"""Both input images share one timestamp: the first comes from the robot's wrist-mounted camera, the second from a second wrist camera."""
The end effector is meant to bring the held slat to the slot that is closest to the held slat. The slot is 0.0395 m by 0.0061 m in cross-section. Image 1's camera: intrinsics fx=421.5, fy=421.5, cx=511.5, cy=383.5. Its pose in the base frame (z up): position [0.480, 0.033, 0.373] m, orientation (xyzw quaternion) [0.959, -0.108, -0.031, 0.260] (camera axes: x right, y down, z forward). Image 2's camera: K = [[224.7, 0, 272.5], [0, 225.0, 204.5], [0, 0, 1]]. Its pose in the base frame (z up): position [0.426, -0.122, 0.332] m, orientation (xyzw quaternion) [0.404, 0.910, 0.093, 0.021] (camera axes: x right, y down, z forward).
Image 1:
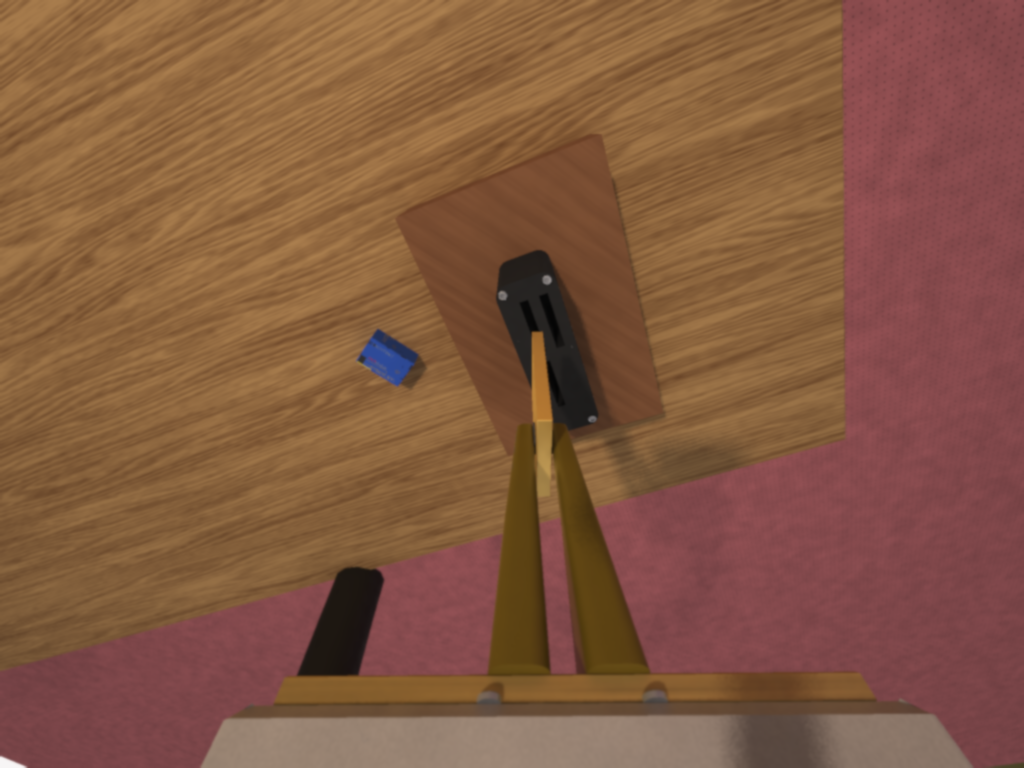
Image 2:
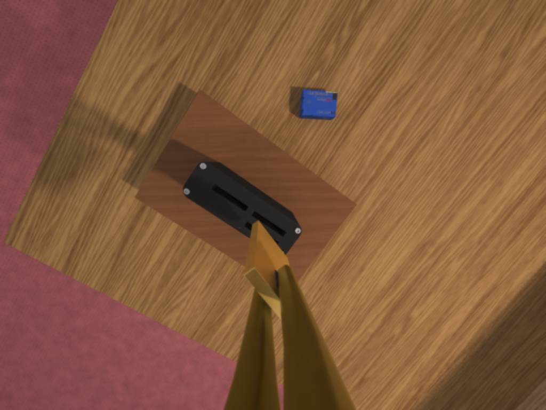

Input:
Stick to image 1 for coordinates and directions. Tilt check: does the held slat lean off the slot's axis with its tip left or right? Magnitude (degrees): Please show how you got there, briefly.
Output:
Tip at (537,363)
50 mm back along its center line: (540,414)
If it were straight, that would be at (542,414)
The difference has a component of 1.4 px left
At about 2.17 px/mm, that's 1.4 / 2.17 = 0.6 mm
Its back end leans asin(0.6 / 50) = 1° that way, so its tip points right
=> 1° right
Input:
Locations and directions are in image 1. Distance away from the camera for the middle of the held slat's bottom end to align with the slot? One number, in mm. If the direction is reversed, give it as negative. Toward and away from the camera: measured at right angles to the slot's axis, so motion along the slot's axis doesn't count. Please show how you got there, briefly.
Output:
Image 1: tip at (537,363), slot at (533,327)
Image 2: tip at (270,241), slot at (269,224)
Let g be the gap along the axis, d the offset away from image 1's camera, and s the offset to the right in image 1
s ≈ 0.0 mm
In image 1 it looks 20.1 mm out along the axis: 0.39 g + 0.92 d = 20.1
In image 2 it looks 13.8 mm out along the axis: 0.27 g - 0.76 d + 0.59 s = 13.8
Solving: g = 51.3 mm, d = 0.1 mm
=> -0.1
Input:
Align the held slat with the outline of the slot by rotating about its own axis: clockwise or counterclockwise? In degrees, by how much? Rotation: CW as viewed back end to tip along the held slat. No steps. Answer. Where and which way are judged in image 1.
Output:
19° counterclockwise
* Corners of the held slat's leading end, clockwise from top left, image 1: (531,331), (542,331), (541,393), (531,393)
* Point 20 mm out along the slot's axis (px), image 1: (534,340)
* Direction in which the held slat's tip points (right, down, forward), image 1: [0.02, -0.51, 0.86]
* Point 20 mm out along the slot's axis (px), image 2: (269,229)
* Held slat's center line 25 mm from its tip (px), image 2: (271,253)
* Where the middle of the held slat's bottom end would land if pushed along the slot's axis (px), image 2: (269,223)
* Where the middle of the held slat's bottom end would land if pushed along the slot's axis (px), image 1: (533,327)
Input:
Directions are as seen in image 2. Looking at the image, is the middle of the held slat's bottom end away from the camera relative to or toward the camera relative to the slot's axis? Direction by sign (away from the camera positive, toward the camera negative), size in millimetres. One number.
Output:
0.0
